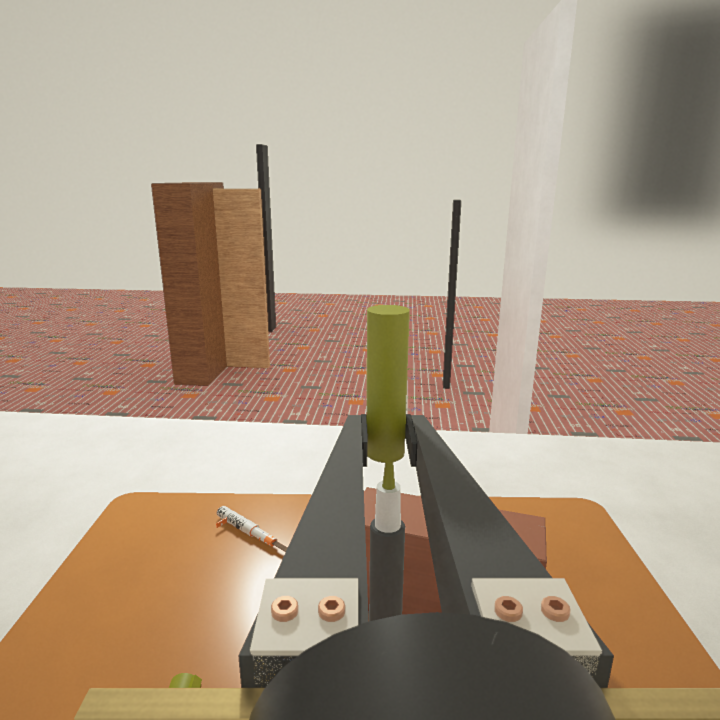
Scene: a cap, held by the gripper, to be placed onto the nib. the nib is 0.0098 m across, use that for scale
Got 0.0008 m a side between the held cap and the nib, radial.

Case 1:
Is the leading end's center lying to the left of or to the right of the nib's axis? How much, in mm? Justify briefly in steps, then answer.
Leading end at (385, 453), nib at (389, 459)
Gap along the axis ≈ 2.9 mm
Pushed straight on, it lands at (385, 461)
Its miss has a component of 4.1 px to the left
Scale that way ≈ 2.78 px/mm
Offset = 4.1 / 2.78 = 1.5 mm
So: 1.5 mm left

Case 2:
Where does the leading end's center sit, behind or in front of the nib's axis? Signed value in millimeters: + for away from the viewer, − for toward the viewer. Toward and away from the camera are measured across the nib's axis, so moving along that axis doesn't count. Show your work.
Leading end at (385, 453), nib at (389, 459)
Gap along the axis ≈ 2.9 mm
Pushed straight on, it lands at (385, 461)
Its miss has a component of 1.4 px toward the viewer
Scale that way ≈ 1.38 px/mm
Offset = 1.4 / 1.38 = 1.0 mm
So: -1.0

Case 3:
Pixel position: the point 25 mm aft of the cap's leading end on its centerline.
(386, 389)

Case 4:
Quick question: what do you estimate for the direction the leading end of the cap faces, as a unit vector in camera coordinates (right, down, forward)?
[0.00, 0.95, 0.32]

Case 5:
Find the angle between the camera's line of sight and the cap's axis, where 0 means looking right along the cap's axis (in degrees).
61

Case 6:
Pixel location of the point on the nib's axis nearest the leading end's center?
(389, 452)

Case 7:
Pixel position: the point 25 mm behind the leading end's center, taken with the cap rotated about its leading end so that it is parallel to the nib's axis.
(386, 389)
